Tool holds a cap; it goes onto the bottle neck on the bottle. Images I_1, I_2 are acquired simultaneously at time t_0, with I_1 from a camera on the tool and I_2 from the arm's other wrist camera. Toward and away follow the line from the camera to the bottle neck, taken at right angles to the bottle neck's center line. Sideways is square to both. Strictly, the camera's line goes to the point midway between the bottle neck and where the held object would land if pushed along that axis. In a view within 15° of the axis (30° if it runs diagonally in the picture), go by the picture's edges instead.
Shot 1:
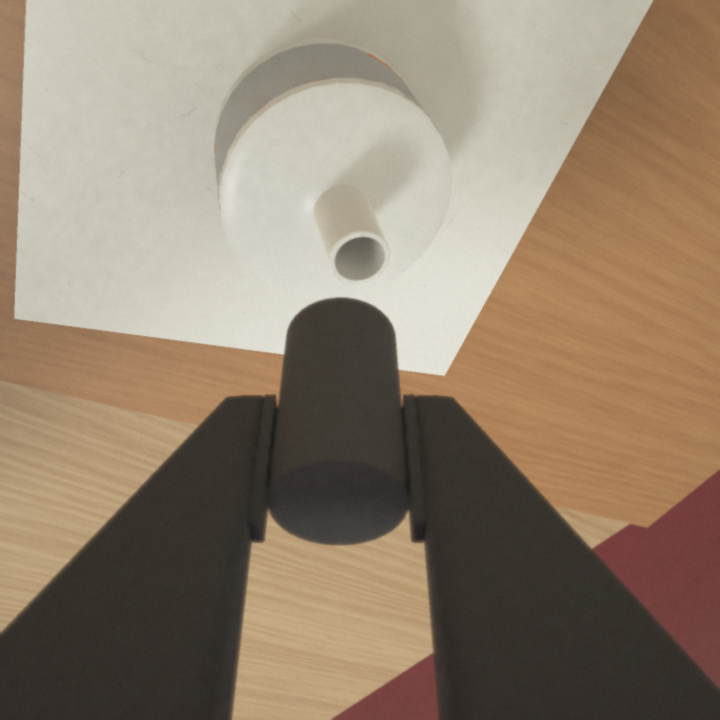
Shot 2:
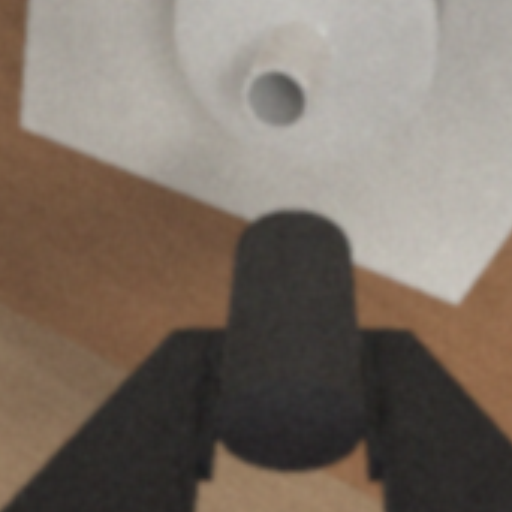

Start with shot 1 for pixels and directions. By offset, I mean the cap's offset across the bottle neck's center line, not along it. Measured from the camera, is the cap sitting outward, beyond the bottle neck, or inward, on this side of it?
Inward
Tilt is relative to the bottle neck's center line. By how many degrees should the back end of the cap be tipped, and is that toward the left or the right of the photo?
11°, toward the right.
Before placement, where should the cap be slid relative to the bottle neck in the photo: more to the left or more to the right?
It should be slid more to the right.
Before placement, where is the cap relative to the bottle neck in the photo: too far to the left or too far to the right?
It's too far to the left.
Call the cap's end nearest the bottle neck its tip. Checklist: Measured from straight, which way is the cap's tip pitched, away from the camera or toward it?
The tip is pitched 3° away from the camera.
